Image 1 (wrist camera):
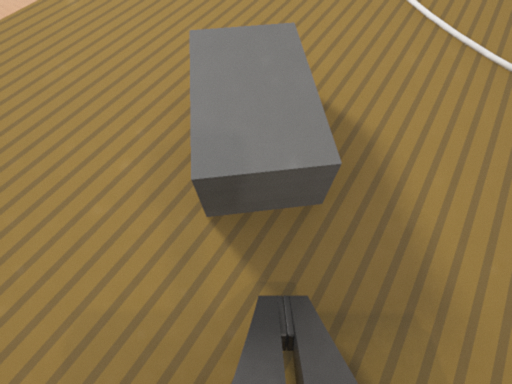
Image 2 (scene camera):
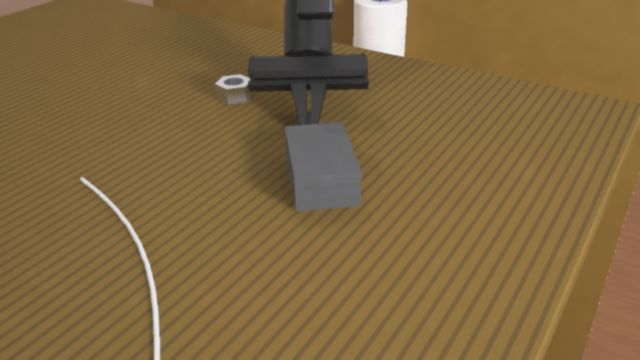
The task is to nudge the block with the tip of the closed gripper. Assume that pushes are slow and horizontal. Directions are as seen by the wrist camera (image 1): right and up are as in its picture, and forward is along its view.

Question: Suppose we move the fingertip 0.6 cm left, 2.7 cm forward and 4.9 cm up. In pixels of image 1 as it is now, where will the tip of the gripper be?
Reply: [265, 179]

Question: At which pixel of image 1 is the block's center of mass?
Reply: [253, 113]

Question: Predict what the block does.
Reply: It slides along with almost no turn.
